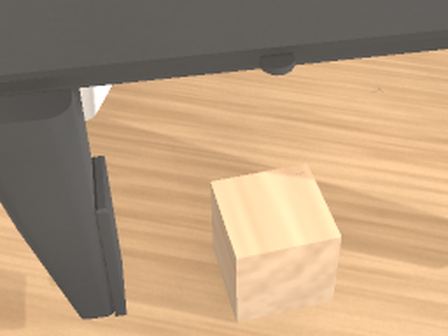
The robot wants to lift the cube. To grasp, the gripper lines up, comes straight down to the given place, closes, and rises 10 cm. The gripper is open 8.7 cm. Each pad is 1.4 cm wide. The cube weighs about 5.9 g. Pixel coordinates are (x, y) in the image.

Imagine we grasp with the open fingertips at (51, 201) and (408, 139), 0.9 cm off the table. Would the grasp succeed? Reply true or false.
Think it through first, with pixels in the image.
Way in: clear.
Between the pads: nothing. They close 0.8 cm to the side of it.
Answer: false
